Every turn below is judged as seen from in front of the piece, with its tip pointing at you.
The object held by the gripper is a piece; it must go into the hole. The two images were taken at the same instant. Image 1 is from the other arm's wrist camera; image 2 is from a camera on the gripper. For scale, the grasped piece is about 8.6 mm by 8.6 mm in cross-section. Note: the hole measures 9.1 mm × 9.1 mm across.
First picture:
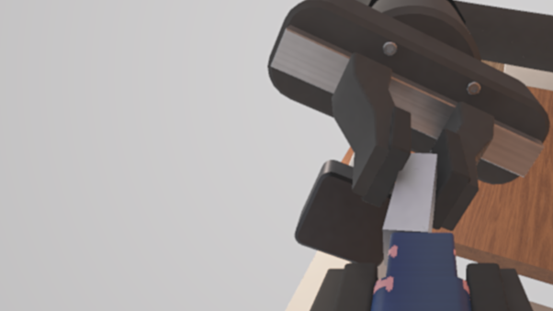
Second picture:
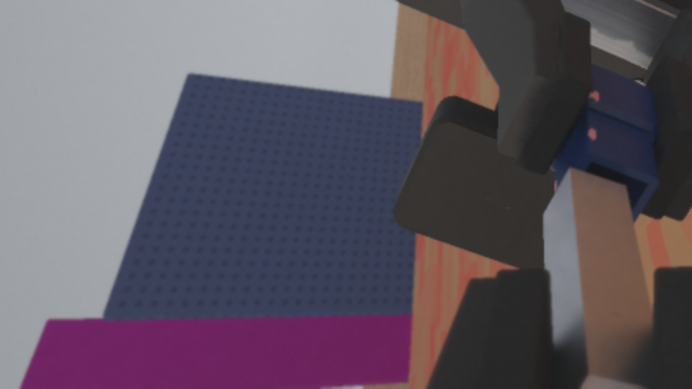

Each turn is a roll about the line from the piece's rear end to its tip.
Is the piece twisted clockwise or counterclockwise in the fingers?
counterclockwise
